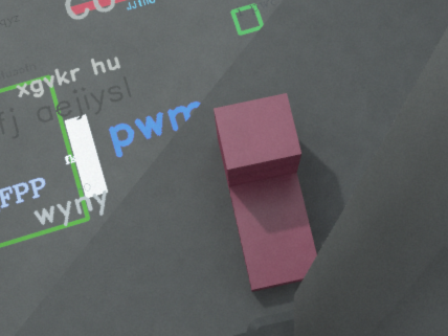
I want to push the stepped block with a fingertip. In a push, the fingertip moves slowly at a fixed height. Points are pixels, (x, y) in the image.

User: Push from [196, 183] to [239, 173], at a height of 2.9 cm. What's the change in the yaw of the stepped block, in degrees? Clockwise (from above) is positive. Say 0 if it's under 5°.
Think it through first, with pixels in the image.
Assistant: In the image, it goes mostly right.
The center of mass is at [262, 171].
The push's line passes through the center of mass.
Pushing right, through the center of mass, slides it with almost no turn.
Answer: 0
